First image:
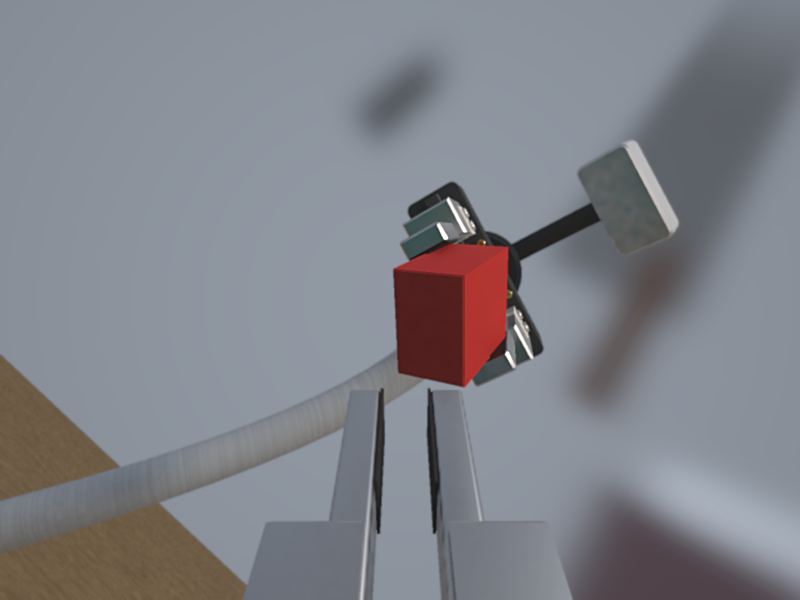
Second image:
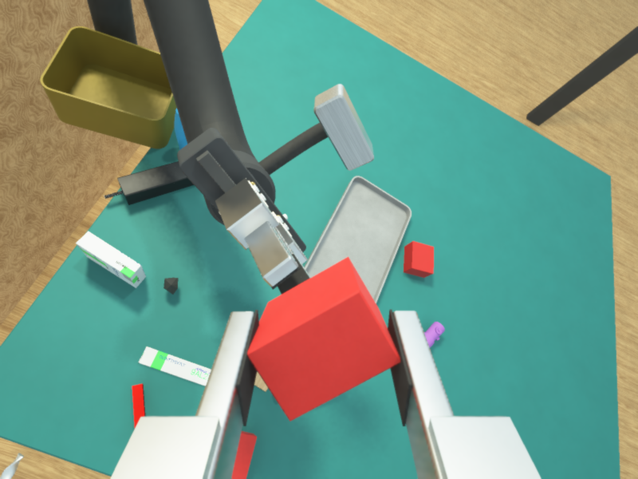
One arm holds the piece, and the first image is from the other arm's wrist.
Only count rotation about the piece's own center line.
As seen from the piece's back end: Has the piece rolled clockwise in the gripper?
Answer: No
